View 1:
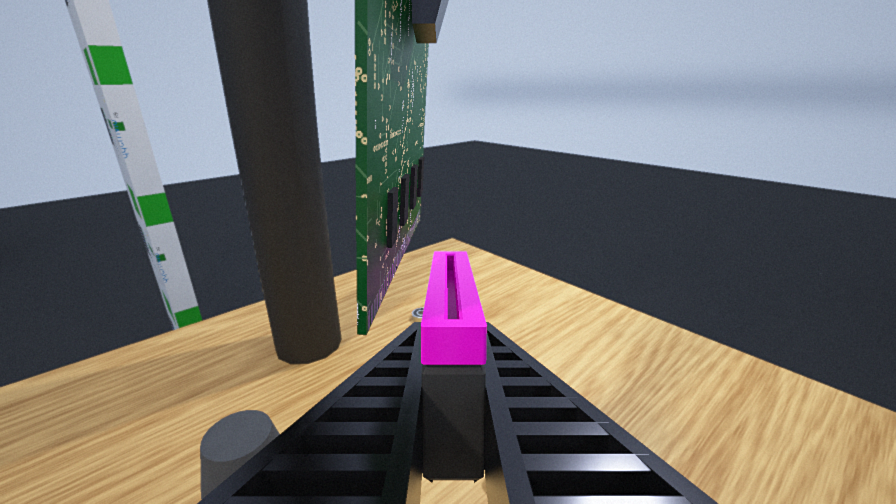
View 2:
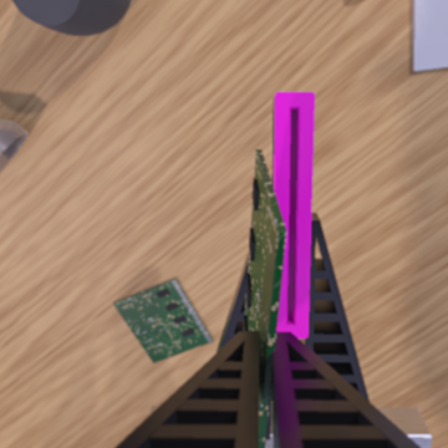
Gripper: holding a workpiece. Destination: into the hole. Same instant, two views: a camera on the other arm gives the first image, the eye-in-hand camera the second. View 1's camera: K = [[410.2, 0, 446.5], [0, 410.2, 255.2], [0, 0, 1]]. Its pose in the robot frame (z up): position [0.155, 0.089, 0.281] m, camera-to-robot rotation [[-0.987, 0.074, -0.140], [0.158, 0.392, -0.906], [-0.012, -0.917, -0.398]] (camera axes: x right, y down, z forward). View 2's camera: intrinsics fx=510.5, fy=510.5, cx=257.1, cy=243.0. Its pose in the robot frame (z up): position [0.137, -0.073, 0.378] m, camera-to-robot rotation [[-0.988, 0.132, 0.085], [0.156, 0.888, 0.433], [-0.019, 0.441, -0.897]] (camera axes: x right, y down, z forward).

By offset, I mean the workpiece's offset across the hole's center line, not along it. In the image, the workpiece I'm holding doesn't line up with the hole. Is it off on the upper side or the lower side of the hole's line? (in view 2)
lower

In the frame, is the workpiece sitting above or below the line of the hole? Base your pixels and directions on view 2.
Below

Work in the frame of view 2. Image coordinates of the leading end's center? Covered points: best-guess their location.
(251, 258)

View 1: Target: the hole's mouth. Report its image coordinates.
(451, 276)

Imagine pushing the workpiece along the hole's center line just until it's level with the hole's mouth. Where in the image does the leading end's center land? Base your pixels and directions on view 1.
(399, 285)

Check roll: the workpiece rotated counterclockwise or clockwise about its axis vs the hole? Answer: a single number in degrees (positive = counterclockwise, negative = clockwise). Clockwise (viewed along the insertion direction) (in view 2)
-3.5

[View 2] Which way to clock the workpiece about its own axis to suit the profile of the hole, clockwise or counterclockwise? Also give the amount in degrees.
3.5 degrees counterclockwise

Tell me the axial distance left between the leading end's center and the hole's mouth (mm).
6.5

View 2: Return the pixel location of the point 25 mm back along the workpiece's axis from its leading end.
(256, 301)

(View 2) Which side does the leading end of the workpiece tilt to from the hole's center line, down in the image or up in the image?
up

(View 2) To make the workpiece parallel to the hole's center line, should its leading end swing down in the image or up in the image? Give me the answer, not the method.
down

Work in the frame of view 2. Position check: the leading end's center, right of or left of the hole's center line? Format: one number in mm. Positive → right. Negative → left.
-12.9

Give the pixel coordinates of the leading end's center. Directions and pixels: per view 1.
(398, 259)

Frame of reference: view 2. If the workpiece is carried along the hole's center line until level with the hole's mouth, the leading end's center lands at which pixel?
(251, 253)

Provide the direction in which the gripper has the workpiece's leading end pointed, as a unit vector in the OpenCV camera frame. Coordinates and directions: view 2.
[-0.07, -0.41, 0.91]

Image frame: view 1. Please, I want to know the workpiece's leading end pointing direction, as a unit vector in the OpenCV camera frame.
[-0.07, 0.93, 0.37]

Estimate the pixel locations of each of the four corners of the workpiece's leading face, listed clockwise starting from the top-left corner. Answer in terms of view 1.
(414, 220), (419, 221), (368, 332), (359, 331)

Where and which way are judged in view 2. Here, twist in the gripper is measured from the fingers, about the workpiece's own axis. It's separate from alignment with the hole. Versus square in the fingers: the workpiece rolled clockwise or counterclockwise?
clockwise

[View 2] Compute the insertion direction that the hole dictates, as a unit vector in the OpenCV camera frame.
[0.01, -0.23, 0.97]

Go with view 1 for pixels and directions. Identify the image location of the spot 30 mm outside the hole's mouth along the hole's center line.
(451, 160)

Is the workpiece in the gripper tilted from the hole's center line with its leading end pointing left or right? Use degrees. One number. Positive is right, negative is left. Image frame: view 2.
-4.2

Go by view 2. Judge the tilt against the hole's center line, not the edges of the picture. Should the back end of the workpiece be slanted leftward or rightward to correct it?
It should be slanted leftward.

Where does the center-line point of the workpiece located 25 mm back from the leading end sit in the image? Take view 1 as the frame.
(401, 153)

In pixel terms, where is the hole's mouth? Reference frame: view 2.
(292, 221)

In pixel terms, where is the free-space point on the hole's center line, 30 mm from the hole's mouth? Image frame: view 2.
(299, 243)
